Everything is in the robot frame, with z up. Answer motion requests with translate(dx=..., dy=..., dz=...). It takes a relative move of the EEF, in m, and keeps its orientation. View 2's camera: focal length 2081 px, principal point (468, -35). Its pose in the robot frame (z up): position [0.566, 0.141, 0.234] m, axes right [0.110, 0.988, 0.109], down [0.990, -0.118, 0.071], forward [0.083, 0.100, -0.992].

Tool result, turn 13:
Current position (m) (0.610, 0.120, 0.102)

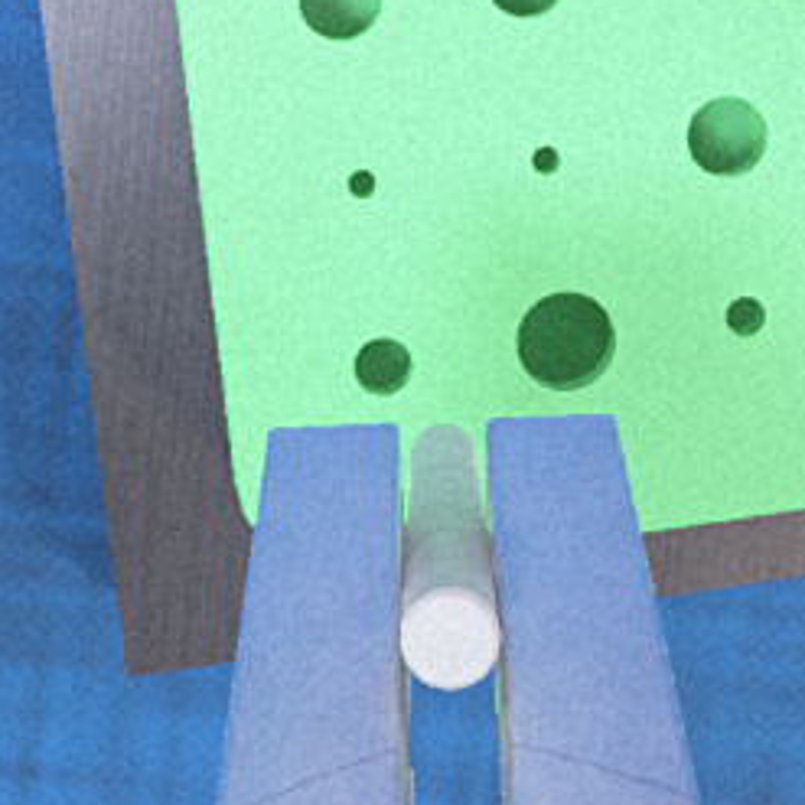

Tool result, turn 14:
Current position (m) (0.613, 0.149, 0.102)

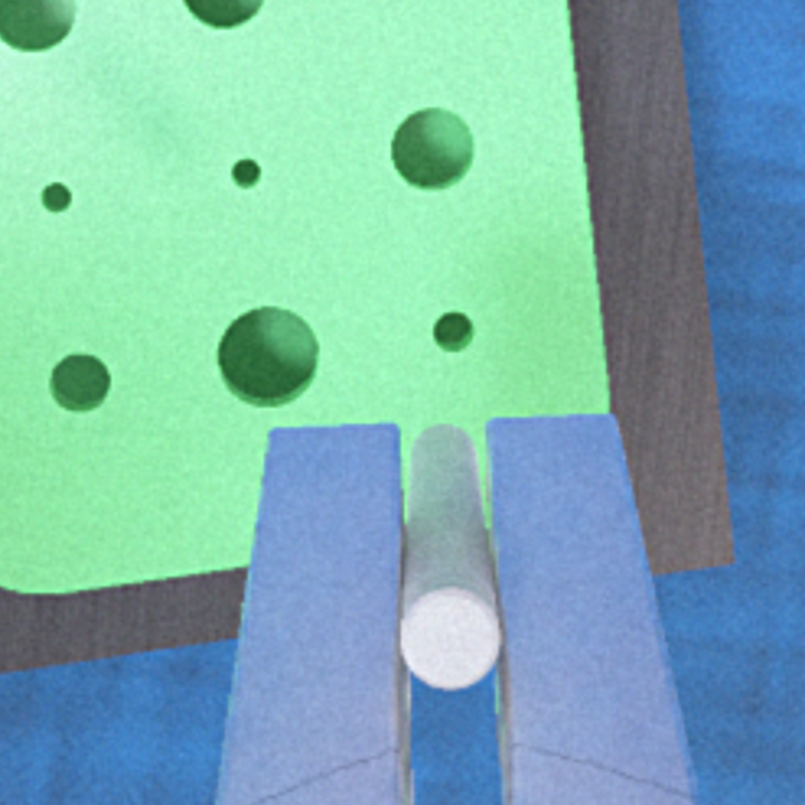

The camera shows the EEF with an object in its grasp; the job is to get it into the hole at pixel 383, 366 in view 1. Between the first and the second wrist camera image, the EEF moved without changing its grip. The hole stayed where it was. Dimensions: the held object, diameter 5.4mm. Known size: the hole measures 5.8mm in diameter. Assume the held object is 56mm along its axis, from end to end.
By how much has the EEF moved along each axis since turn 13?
(0.003, 0.029, 0.000)

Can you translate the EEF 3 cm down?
translate(dx=0.000, dy=0.000, dz=-0.030)
